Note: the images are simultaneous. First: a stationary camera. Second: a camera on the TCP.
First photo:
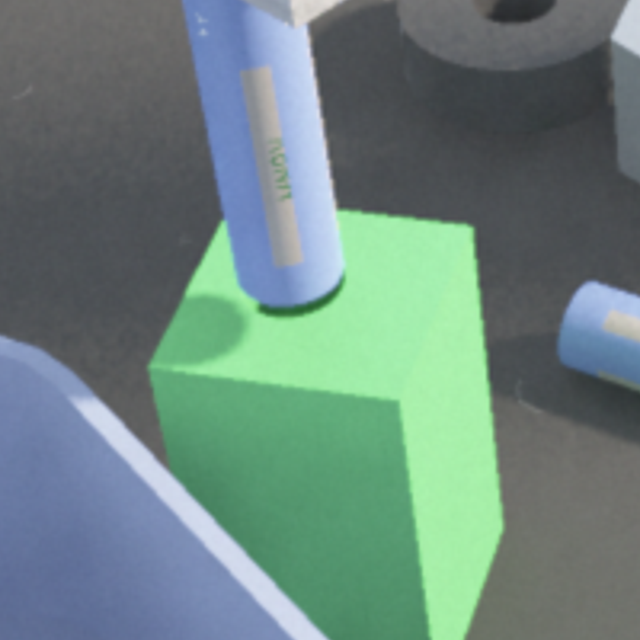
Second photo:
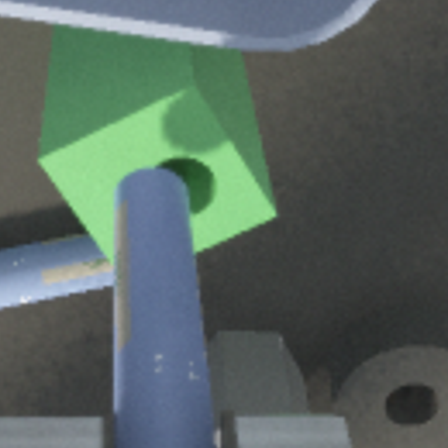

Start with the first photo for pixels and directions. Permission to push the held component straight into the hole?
No. Move the held component 6.5 mm further from the camera. Then slide it straight in.
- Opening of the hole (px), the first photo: (291, 282)
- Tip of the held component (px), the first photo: (289, 269)
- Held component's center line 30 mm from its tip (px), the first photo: (252, 56)
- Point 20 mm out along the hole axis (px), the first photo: (270, 148)
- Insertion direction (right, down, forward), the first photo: [0.02, 0.75, 0.66]
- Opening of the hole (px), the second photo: (180, 187)
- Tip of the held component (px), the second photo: (150, 198)
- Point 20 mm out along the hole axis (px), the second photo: (188, 275)
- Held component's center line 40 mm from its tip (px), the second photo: (163, 415)
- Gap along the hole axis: 7.7 mm
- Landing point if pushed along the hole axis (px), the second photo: (149, 168)
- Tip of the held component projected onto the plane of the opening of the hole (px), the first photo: (297, 319)
